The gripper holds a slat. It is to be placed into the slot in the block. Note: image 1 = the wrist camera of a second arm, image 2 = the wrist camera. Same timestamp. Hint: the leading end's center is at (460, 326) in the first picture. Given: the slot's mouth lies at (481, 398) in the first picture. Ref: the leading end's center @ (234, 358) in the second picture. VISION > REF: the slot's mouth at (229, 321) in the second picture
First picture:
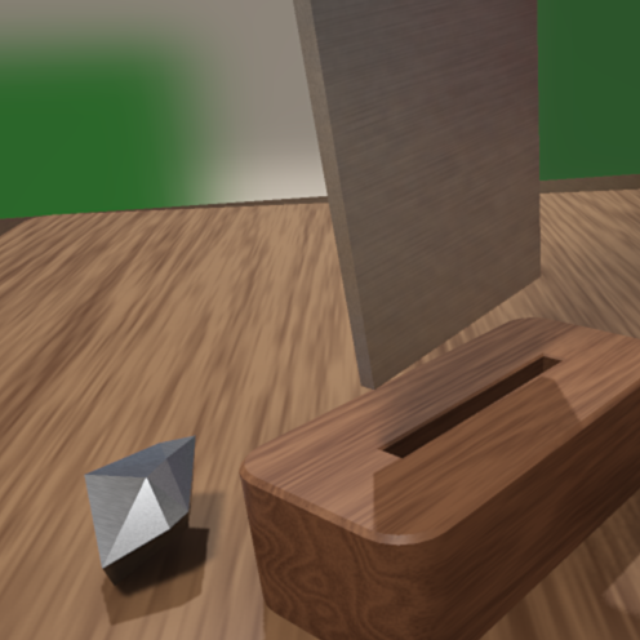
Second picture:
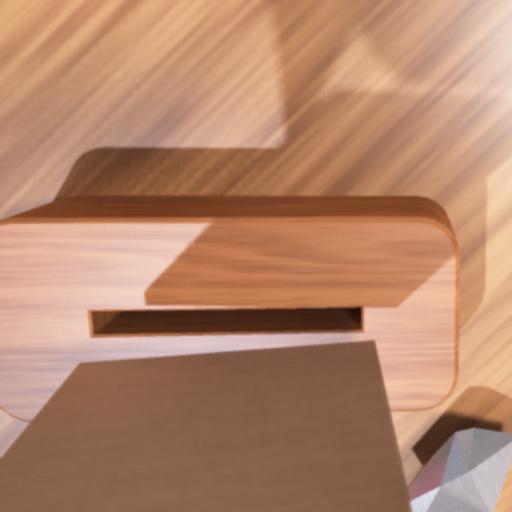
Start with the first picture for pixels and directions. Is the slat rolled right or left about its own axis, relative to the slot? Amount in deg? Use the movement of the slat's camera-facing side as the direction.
Right, 1°

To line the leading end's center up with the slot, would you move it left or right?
Right

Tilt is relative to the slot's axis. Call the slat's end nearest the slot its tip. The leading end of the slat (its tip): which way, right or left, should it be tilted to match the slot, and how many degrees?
Left, 4°

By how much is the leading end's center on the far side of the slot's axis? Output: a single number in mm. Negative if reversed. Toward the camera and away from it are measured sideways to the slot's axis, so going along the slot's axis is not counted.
-2.9

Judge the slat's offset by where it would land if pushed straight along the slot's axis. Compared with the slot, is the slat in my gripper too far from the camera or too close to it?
It's too close to the camera.

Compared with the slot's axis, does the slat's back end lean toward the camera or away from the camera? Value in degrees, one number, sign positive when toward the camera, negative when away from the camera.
5

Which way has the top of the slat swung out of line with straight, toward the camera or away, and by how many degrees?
Toward the camera, 5°
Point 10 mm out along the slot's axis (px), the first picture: (482, 358)
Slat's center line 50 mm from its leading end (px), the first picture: (438, 64)
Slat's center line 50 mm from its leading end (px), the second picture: (198, 480)
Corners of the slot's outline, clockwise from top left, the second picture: (90, 311), (361, 307), (361, 330), (92, 335)
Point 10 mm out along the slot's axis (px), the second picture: (219, 335)
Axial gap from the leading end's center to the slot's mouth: 18.6 mm
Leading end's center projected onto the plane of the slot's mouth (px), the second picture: (251, 329)
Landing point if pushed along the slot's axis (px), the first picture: (461, 404)
